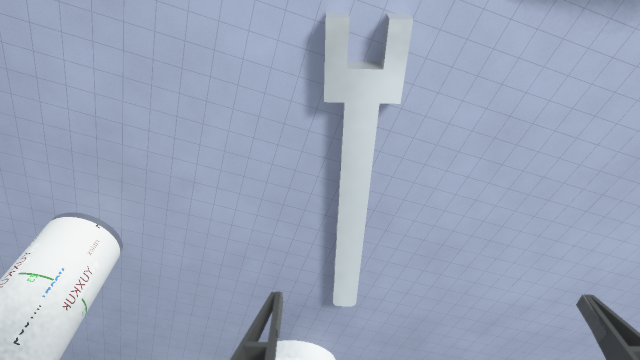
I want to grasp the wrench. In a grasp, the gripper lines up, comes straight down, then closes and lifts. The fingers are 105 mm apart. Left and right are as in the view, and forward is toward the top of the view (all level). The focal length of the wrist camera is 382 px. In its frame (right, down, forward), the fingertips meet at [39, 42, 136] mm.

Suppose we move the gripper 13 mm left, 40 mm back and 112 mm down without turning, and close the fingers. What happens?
It's held firmly, and lifts cleanly.

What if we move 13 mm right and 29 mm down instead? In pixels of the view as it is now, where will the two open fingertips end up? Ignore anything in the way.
[319, 239] and [573, 241]

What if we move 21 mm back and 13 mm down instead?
[288, 301] and [541, 304]
